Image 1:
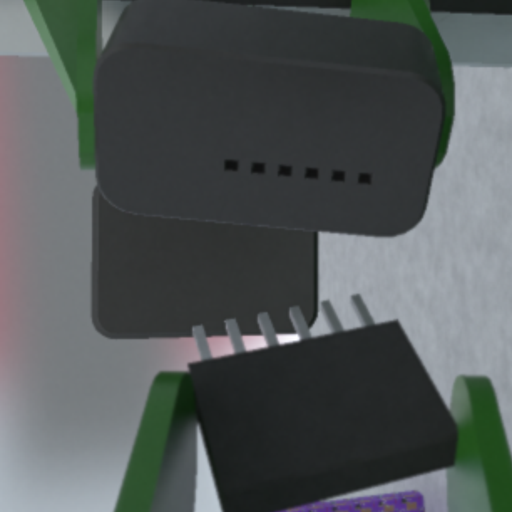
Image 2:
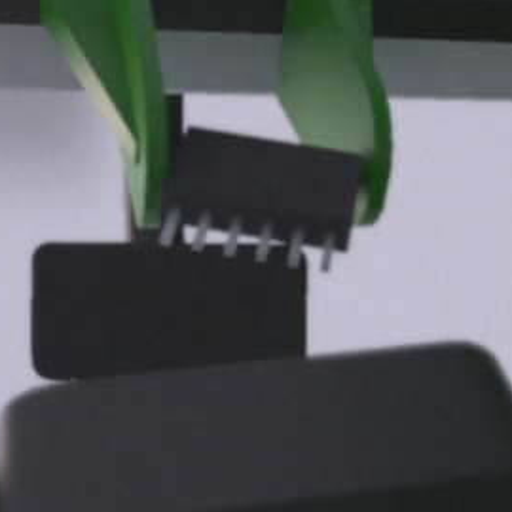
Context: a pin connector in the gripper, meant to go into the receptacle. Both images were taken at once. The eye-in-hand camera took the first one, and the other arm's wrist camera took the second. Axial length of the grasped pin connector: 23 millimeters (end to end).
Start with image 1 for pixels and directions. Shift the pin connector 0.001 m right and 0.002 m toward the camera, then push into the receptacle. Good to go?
No. Swing the pin connector's rear end 18.1 degrees left, pivoting on its leading end. Twist it 5.7 degrees clockwise, as seen from its rear end. Then make that move, and push it straight in.
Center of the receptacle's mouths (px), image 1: (299, 173)
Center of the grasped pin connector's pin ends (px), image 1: (278, 313)
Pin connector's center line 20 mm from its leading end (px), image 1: (336, 454)
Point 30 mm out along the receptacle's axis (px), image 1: (290, 325)
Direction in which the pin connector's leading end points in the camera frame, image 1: [-0.32, -0.54, 0.78]
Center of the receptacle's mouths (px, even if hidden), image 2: (305, 433)
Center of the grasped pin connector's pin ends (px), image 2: (244, 254)
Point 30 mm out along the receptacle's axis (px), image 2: (250, 248)
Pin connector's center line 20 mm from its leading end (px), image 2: (270, 165)
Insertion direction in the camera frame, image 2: [0.19, 0.56, -0.81]
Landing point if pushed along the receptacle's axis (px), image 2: (291, 419)
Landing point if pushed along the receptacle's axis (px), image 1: (287, 183)
